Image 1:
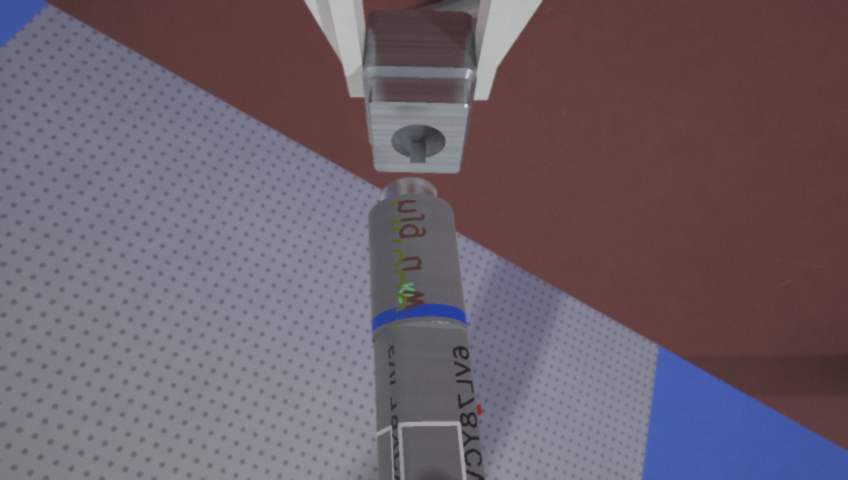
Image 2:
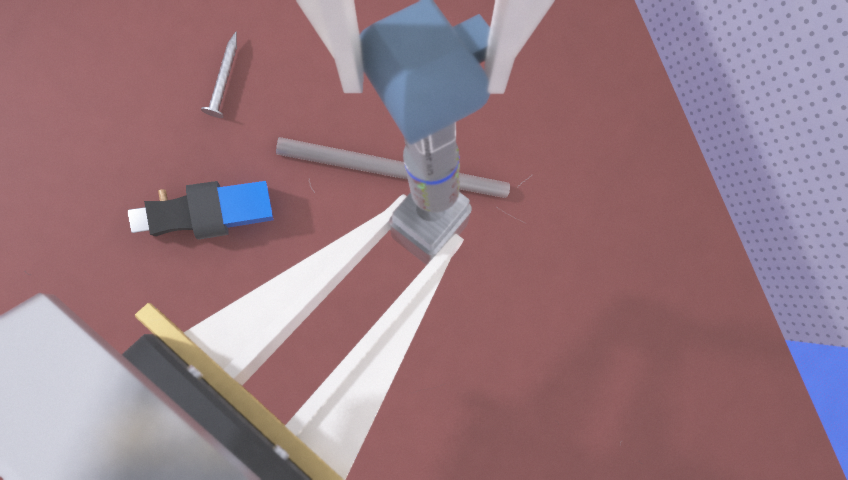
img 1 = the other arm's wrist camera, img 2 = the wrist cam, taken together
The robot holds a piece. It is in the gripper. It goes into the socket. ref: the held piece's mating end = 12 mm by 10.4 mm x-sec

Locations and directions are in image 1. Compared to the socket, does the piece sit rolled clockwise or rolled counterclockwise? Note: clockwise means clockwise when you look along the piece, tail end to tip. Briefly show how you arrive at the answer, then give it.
Across its tip, its midline runs from (384, 188) to (432, 196)
Matched to the socket, that would run from (383, 194) to (434, 191)
So it's rolled about 22° clockwise
=> Clockwise

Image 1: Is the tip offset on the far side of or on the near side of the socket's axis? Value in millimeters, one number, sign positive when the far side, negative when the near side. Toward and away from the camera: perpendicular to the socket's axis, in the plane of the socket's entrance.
0.0

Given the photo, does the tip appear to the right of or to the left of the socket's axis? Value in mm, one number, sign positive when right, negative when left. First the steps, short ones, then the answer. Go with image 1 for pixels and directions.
Tip at (408, 192), socket at (418, 142)
Gap along the axis ≈ 12.0 mm
Pushed straight in, it lands at (410, 141)
Its miss has a component of 8.4 px left
Scale that way ≈ 4.99 px/mm
Offset = 8.4 / 4.99 = 1.7 mm
=> -1.7

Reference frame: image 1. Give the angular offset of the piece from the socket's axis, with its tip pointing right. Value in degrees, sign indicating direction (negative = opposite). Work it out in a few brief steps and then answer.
Tip at (408, 192)
30 mm back along its center line: (420, 346)
If it were straight, that would be at (405, 348)
The difference has a component of 15.4 px right
At about 6.13 px/mm, that's 15.4 / 6.13 = 2.5 mm
Its tail end leans asin(2.5 / 30) = 5° that way, so its tip points left
=> -5

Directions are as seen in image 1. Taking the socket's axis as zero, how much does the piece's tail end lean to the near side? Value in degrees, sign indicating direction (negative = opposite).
2

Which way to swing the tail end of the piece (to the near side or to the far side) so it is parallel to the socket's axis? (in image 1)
Far side

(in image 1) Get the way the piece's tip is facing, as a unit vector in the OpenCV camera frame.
[-0.08, -0.88, 0.47]

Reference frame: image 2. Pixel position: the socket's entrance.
(431, 207)

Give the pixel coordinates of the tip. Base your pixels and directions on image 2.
(436, 196)

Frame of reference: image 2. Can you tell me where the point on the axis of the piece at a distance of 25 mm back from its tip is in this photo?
(431, 160)

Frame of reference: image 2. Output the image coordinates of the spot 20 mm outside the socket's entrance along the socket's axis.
(432, 183)

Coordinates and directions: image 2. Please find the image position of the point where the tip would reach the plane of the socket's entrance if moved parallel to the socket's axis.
(434, 209)

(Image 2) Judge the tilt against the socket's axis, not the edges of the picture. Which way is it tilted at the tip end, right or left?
right
